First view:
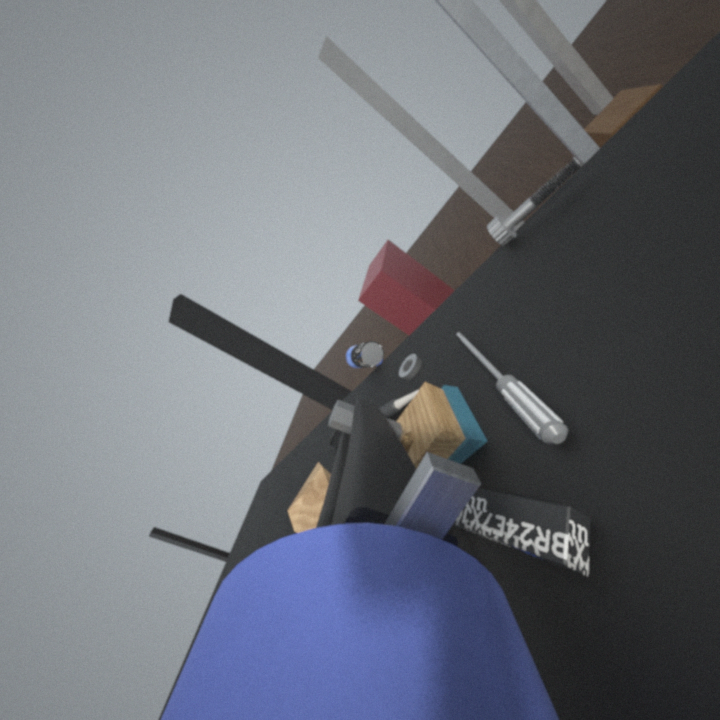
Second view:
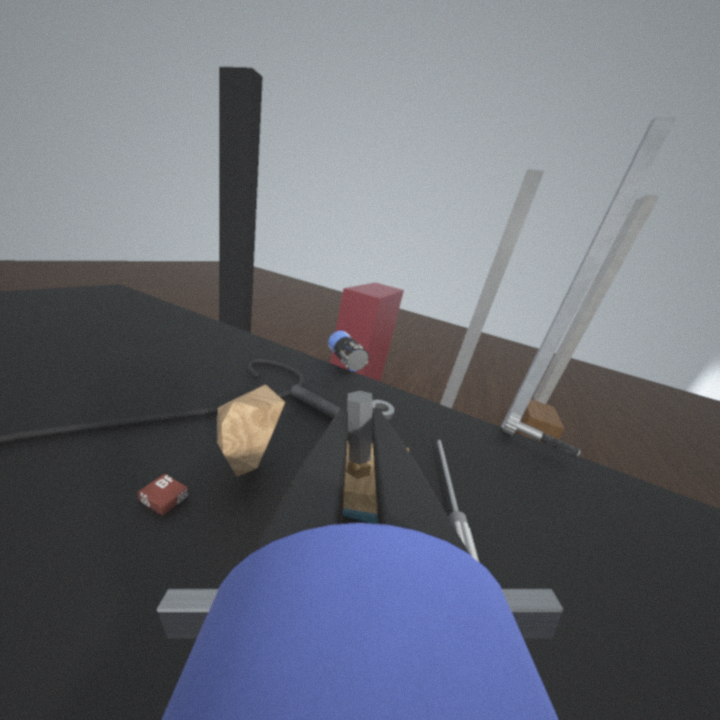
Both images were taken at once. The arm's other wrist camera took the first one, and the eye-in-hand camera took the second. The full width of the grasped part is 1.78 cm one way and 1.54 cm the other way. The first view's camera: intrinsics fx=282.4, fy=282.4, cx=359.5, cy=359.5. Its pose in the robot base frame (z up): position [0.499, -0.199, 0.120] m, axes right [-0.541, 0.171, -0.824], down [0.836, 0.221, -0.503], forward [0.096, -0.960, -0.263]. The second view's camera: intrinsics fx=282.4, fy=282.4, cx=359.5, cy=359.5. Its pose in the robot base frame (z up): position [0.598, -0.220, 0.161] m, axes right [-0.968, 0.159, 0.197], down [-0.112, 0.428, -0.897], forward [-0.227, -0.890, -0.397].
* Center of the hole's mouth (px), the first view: [405, 444]
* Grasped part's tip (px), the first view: [396, 436]
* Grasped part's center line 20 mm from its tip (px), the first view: [368, 425]
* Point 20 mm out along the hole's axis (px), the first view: [378, 434]
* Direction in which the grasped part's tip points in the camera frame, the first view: [0.92, 0.37, 0.13]
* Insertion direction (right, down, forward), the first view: [0.90, 0.39, 0.21]
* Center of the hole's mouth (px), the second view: [358, 468]
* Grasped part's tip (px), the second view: [360, 456]
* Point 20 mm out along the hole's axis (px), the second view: [360, 444]
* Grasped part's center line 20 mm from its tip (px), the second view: [360, 430]
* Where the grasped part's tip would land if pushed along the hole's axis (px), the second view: [359, 463]
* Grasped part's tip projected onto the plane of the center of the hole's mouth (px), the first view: [404, 439]
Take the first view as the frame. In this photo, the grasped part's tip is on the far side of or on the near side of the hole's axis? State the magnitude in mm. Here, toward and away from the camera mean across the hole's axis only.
4 mm to the far side
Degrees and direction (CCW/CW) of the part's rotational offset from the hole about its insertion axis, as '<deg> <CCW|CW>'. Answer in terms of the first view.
8 CCW
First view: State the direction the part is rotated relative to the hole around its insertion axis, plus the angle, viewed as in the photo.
counterclockwise, 8°
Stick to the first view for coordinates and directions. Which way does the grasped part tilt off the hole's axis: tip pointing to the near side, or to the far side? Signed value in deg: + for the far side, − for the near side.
-5
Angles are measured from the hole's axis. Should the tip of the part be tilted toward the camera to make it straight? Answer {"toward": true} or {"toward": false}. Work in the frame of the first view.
{"toward": false}
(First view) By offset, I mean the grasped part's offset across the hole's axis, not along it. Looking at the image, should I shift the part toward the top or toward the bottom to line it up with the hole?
Shift it toward the bottom of the image.
